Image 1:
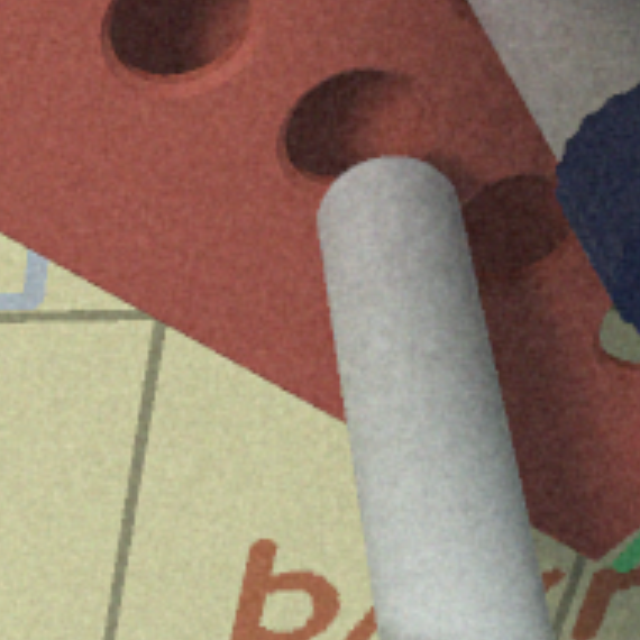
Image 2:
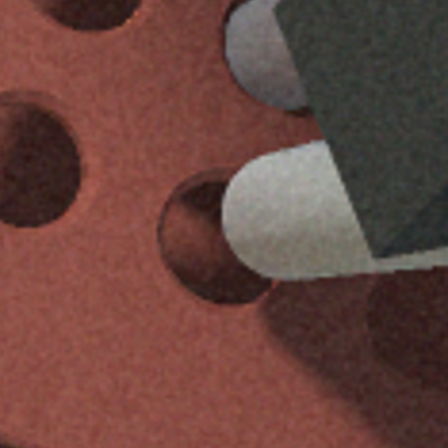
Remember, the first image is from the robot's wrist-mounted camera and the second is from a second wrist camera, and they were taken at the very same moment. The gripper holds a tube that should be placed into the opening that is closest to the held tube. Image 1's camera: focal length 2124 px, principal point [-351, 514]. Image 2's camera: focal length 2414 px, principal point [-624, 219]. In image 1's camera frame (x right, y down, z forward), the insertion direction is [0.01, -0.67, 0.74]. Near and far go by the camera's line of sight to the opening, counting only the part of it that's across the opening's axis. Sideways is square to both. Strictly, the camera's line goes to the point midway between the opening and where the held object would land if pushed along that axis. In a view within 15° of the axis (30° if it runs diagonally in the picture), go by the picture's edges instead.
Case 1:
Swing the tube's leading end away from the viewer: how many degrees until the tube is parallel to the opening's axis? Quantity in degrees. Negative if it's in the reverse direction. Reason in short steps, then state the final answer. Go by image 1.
If it were straight, the tube would be seen about 38° from end-on
It's seen about 40° from end-on
Its rear end leans 40 - 38 = 2° away from the viewer, so its leading end points toward the viewer
Final answer: 2
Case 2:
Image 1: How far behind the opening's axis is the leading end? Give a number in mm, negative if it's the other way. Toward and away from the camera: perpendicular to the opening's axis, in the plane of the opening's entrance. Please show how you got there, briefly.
Image 1: leading end at [385, 204], opening at [356, 135]
Image 2: leading end at [281, 216], opening at [231, 240]
Let g be the gap along the axis, d the offset away from image 1's camera, and s the offset to the right in image 1
s ≈ -0.1 mm
In image 1 it looks 4.7 mm out along the axis: 0.59 g + 0.81 d = 4.7
In image 2 it looks -0.2 mm across the axis (down is positive): 0.94 d - 0.34 s = -0.2
Solving: g = 8.3 mm, d = -0.2 mm
Final answer: -0.2
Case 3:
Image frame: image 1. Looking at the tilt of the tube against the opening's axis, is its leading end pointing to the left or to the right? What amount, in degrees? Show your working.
Leading end at [385, 204]
30 mm back along its center line: [450, 559]
If it were straight, that would be at [525, 521]
The difference has a component of 83.9 px to the left
At about 19.87 px/mm, that's 83.9 / 19.87 = 4.2 mm
Its rear end leans asin(4.2 / 30) = 8° that way, so its leading end points to the right
Final answer: 8 degrees right
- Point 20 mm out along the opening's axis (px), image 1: [436, 315]
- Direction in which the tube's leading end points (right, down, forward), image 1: [0.11, -0.74, 0.67]
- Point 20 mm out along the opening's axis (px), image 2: [369, 184]
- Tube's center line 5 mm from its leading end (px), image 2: [310, 211]
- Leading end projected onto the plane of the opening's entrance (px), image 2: [227, 238]
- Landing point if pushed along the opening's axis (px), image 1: [354, 133]
